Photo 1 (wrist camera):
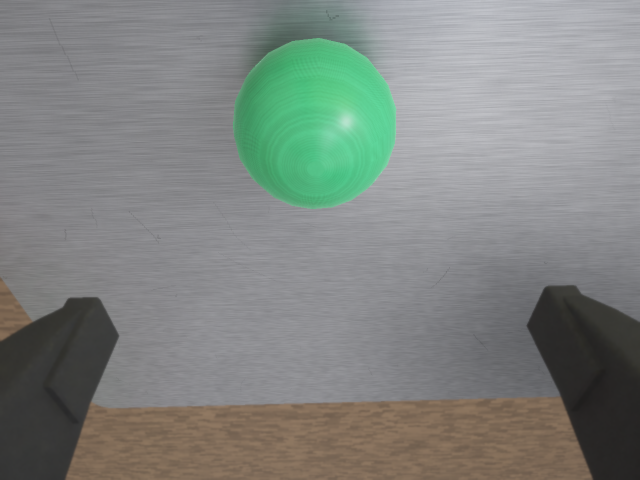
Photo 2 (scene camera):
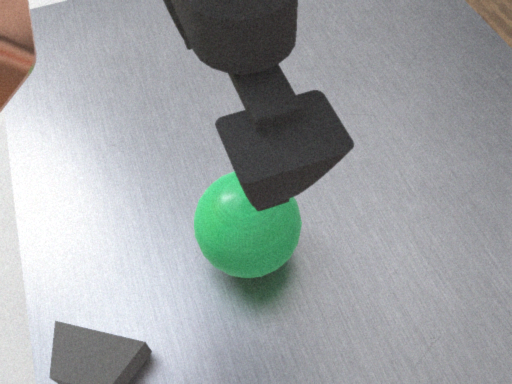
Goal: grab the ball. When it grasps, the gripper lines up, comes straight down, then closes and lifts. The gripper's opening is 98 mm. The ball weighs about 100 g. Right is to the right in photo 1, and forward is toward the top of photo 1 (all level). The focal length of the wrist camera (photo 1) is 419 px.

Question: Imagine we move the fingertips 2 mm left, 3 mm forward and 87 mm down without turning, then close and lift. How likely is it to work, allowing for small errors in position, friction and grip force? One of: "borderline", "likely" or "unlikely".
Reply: borderline

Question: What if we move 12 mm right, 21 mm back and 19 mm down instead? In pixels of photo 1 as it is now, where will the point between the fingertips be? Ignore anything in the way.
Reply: (360, 307)
